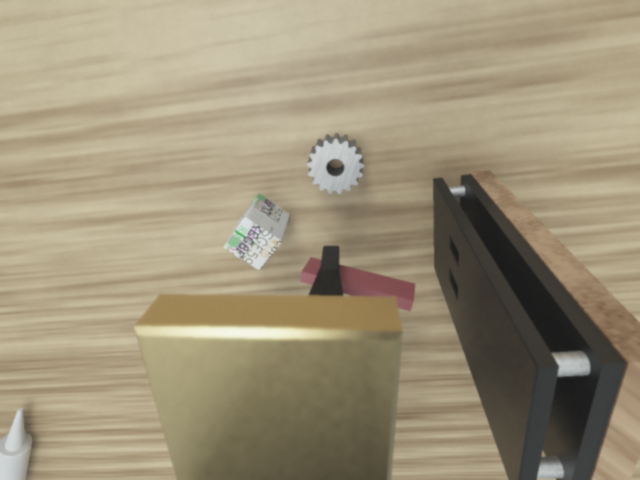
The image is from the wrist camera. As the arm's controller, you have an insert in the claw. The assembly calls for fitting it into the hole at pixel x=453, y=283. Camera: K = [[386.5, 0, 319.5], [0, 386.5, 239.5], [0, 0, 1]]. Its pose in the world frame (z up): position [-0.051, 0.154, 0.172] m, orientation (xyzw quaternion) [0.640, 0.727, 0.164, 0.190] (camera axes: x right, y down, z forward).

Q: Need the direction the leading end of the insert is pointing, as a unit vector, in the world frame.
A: [0.01, 0.98, 0.21]

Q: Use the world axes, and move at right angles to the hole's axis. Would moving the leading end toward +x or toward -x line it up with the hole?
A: -x

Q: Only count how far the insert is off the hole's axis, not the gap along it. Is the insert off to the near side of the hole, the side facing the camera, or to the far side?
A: far

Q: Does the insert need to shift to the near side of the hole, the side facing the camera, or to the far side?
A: near

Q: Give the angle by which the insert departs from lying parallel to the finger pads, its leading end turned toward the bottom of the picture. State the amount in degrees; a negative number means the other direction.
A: +9

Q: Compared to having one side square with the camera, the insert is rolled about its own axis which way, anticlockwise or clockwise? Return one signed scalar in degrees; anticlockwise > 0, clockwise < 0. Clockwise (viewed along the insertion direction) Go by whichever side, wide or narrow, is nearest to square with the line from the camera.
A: -32

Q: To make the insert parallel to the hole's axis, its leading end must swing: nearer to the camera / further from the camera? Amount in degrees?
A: 1° further

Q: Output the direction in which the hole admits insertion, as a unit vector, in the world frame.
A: [-0.25, 0.97, 0.00]

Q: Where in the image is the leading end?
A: [413, 297]

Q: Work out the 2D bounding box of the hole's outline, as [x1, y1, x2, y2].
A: [449, 267, 457, 299]

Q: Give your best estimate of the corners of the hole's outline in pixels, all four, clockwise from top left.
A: [449, 267], [457, 287], [457, 299], [449, 279]

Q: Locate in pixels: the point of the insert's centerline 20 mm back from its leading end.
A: [366, 284]

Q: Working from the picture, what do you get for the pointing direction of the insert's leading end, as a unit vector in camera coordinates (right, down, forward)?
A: [0.95, 0.23, -0.19]

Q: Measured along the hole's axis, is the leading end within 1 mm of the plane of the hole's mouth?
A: No

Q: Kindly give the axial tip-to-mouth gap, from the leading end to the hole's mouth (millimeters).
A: 16

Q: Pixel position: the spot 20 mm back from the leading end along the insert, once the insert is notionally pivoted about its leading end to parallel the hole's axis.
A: [365, 300]

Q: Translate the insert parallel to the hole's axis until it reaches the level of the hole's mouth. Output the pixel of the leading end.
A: [452, 294]

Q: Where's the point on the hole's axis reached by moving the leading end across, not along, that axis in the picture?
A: [413, 286]
